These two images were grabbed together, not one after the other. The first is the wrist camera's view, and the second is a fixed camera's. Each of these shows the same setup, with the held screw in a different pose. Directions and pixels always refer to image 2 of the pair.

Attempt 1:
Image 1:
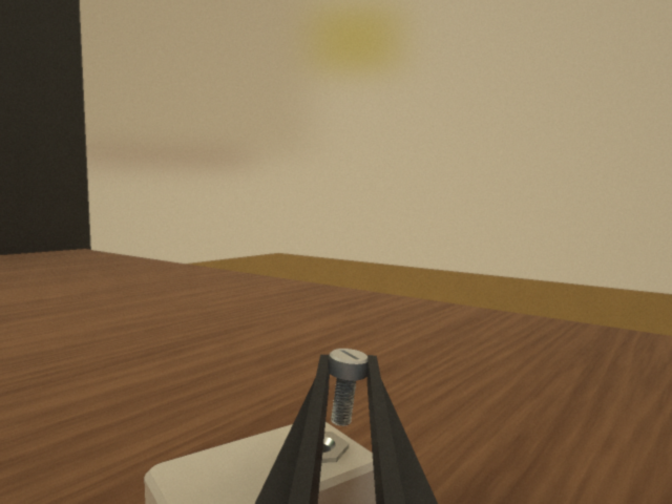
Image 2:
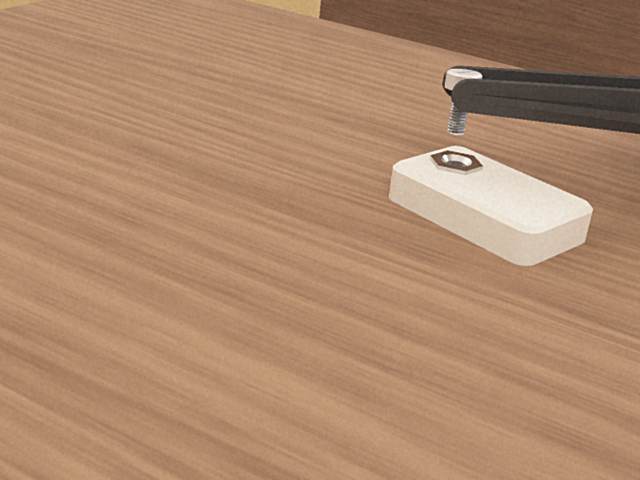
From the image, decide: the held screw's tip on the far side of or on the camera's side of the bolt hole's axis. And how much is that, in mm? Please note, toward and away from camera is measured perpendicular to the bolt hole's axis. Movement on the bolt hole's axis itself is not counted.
8.2 mm to the far side
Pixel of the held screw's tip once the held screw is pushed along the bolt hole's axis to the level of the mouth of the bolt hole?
x=452, y=152
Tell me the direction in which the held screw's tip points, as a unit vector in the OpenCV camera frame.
[-0.09, 0.93, 0.35]

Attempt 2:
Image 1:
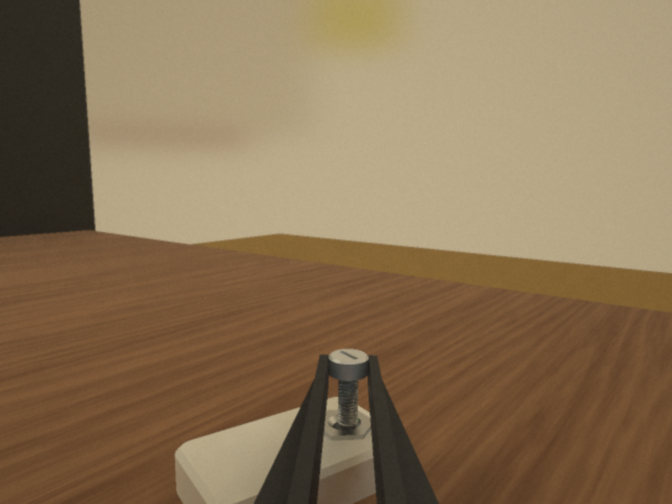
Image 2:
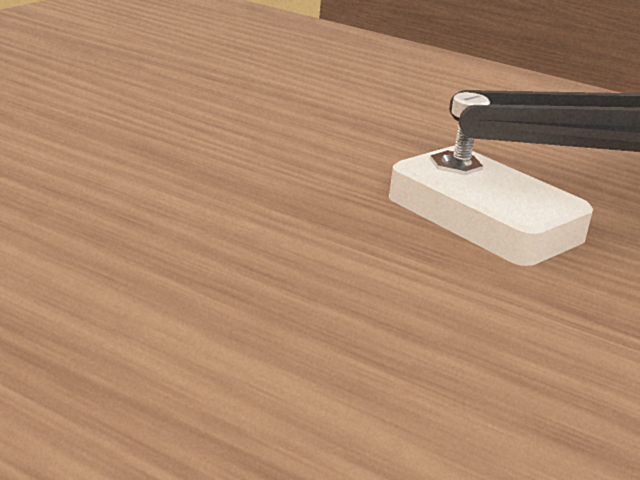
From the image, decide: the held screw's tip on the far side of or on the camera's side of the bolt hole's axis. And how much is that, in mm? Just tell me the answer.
2.0 mm to the far side
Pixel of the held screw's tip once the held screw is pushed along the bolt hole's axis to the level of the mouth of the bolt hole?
x=461, y=159
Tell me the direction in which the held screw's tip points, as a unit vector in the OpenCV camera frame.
[-0.09, 0.89, 0.45]

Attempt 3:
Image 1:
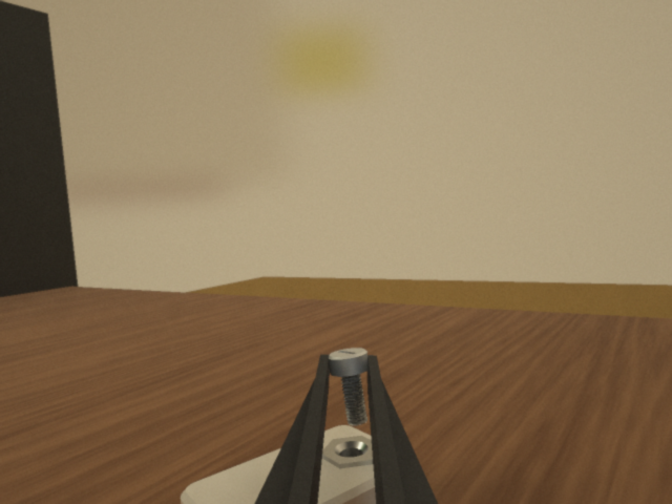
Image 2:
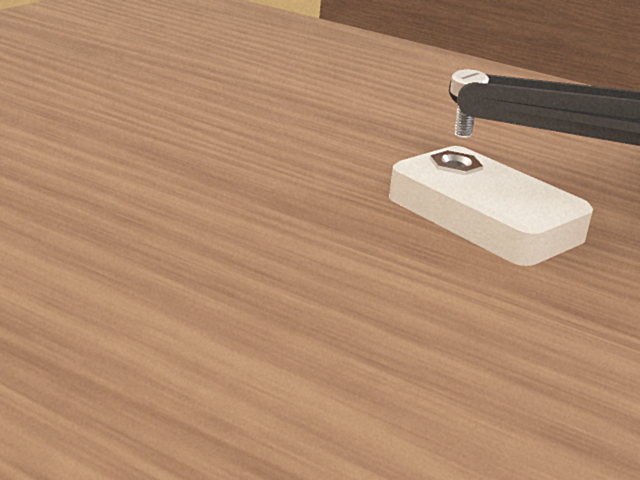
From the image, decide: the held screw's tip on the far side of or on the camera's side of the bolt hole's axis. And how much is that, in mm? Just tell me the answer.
3.6 mm to the far side
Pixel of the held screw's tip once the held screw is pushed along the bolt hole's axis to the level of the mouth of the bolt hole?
x=459, y=157
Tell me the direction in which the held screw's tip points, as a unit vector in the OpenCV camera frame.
[-0.03, 0.85, 0.53]

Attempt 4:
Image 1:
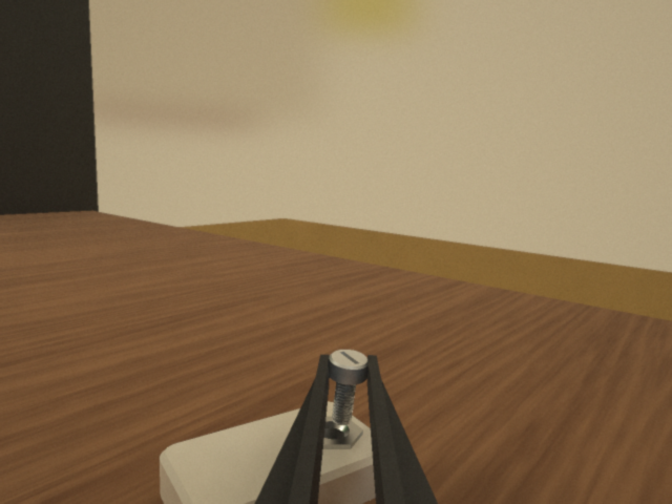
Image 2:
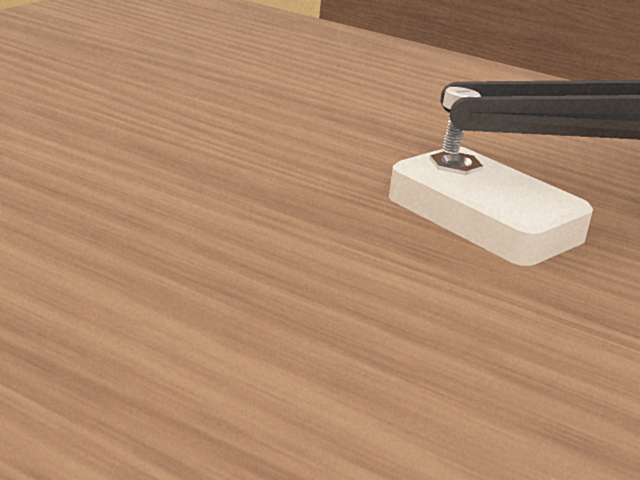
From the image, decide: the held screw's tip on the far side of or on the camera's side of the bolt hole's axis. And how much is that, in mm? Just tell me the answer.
2.3 mm to the far side
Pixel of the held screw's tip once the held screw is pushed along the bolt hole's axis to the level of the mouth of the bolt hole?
x=449, y=157
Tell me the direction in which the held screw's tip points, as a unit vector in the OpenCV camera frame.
[-0.16, 0.91, 0.38]
